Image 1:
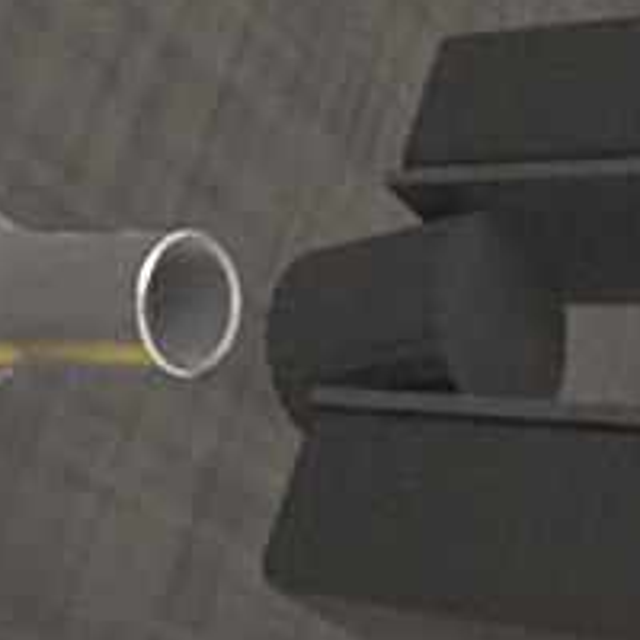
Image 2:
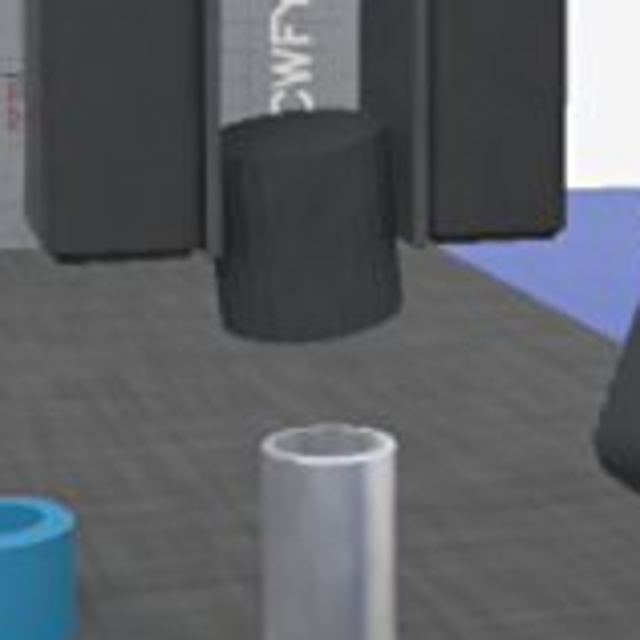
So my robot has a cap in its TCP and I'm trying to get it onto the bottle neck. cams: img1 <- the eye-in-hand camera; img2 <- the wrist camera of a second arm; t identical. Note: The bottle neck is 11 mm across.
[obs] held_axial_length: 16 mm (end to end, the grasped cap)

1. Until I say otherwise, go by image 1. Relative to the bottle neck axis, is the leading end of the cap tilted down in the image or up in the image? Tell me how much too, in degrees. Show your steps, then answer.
Leading end at (337, 351)
10 mm back along its center line: (442, 331)
If it were straight, that would be at (446, 355)
The difference has a component of 23.6 px up in the image
At about 14.2 px/mm, that's 23.6 / 14.2 = 1.7 mm
Its tail end leans asin(1.7 / 10) = 10° that way, so its leading end points down in the image
=> 10° down

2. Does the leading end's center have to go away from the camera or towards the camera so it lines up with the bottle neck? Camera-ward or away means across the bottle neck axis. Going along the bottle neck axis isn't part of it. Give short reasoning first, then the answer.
Image 1: leading end at (337, 351), bottle neck at (192, 303)
Image 2: leading end at (312, 310), bottle neck at (328, 442)
Let g be the gap along the axis, d the offset away from image 1's camera, and s the offset downward in image 1
s ≈ 3.2 mm
In image 1 it looks 10.9 mm out along the axis: 0.71 g + 0.7 d - 0.01 s = 10.9
In image 2 it looks 10.9 mm out along the axis: 0.97 g + 0.2 d + 0.16 s = 10.9
Solving: g = 9.5 mm, d = 6.0 mm
=> towards

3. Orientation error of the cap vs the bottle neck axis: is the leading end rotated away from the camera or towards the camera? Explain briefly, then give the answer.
Leading end at (337, 351)
10 mm back along its center line: (442, 331)
If it were straight, that would be at (446, 355)
The difference has a component of 3.6 px towards the camera
At about 8.18 px/mm, that's 3.6 / 8.18 = 0.4 mm
Its tail end leans asin(0.4 / 10) = 2° that way, so its leading end points away from the camera
=> away
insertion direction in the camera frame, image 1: [-0.70, 0.01, 0.71]
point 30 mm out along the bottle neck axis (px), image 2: (326, 75)
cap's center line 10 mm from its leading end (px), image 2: (299, 197)
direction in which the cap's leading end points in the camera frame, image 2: [0.09, 0.97, 0.23]
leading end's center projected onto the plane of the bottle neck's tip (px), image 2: (313, 422)
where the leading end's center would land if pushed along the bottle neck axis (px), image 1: (243, 346)

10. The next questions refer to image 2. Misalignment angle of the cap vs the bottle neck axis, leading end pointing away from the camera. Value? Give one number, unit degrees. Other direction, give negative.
+8

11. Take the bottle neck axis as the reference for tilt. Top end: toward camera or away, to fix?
away
